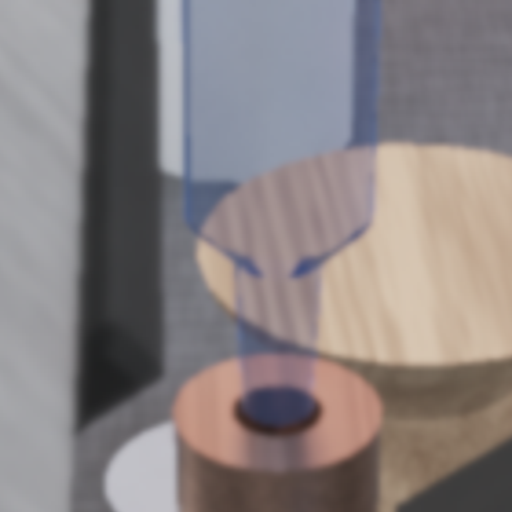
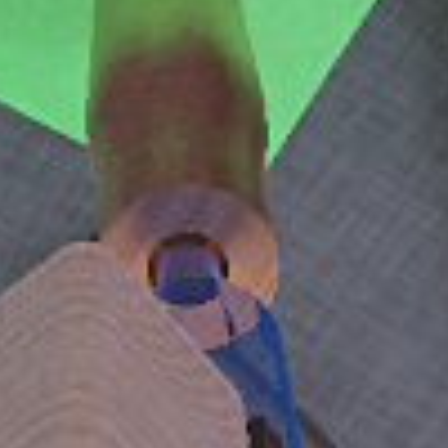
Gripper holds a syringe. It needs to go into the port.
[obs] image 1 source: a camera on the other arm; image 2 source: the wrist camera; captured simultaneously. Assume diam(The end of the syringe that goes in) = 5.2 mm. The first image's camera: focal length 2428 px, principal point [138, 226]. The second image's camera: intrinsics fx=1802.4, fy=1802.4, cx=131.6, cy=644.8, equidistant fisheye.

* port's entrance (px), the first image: [277, 410]
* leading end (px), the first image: [277, 405]
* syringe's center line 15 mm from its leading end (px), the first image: [279, 187]
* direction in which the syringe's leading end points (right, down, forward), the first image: [0.02, 0.87, 0.50]
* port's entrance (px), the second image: [187, 269]
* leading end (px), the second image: [188, 271]
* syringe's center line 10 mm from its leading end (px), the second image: [193, 333]
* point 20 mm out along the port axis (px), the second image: [197, 401]
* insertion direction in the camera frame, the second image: [0.00, -0.57, 0.82]
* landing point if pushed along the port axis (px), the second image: [187, 269]
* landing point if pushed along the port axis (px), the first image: [277, 410]
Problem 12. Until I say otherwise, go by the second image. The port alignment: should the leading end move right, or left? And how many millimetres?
0 mm
